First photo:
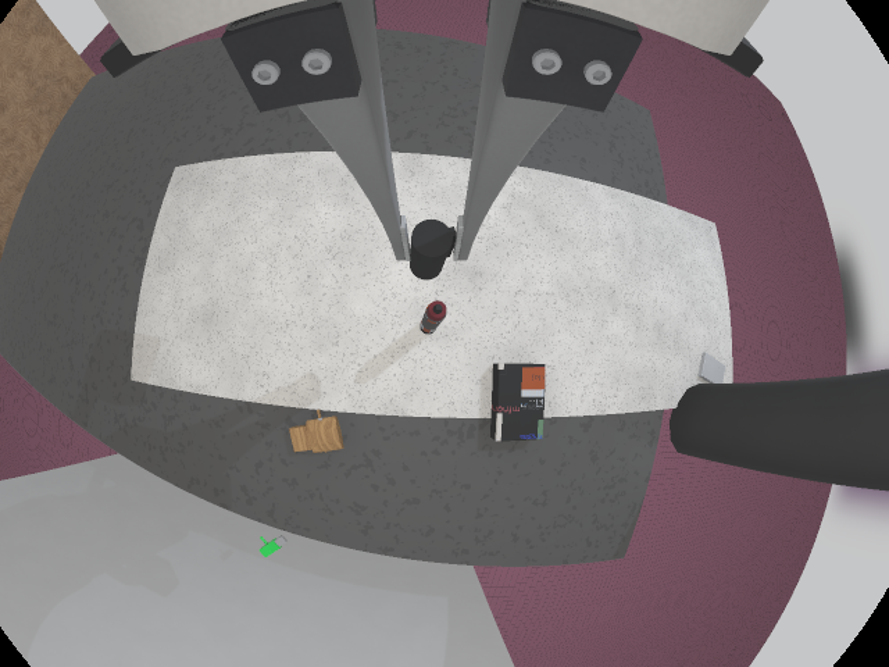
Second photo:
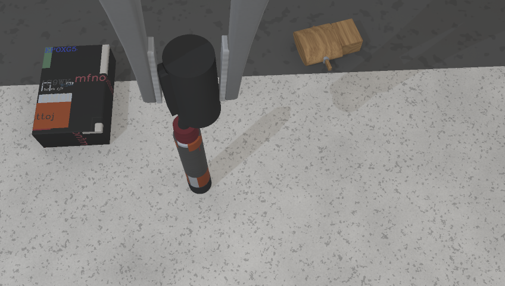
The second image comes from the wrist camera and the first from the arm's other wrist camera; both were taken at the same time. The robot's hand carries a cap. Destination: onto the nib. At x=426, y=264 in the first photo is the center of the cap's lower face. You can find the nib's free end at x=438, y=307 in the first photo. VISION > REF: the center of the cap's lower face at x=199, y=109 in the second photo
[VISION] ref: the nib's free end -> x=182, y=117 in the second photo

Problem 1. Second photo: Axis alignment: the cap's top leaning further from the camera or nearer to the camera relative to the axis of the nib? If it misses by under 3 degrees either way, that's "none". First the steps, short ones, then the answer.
If it were straight, the cap would be seen about 30° from end-on
It's seen about 30° from end-on
Its top leans 30 - 30 = 0°
=> none
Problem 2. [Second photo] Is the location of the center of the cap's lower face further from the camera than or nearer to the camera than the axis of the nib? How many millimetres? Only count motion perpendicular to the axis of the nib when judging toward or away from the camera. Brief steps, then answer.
The second photo: lower end at x=199, y=109, nib at x=182, y=117
The first photo: lower end at x=426, y=264, nib at x=438, y=307
Let g be the gap along the axis, d the offset away from the second photo's camera, and s the offset to the right in the second photo
s ≈ 6.7 mm
In the second photo it looks 1.3 mm out along the axis: 0.49 g + 0.87 d - 0.03 s = 1.3
In the first photo it looks 14.2 mm out along the axis: 0.22 g - 0.76 d - 0.61 s = 14.2
Solving: g = 30.2 mm, d = -15.3 mm
=> 15.3 mm nearer
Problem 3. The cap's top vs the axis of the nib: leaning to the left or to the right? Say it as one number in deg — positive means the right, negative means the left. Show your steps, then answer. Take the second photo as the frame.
Lower end at x=199, y=109
30 mm back along its center line: x=188, y=57
If it were straight, that would be at x=188, y=57
The difference has a component of 0.0 px to the left
At about 3.49 px/mm, that's 0.0 / 3.49 = 0.0 mm
Its top leans asin(0.0 / 30) = 0° that way
=> 0
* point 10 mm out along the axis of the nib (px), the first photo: x=441, y=303
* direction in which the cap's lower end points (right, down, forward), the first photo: [-0.09, 0.13, 0.99]
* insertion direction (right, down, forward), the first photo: [-0.09, 0.13, 0.99]
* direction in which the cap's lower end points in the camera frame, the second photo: [0.00, 0.43, 0.90]
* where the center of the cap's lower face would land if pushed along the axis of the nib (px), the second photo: x=206, y=146
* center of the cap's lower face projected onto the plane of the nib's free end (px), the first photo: x=422, y=281
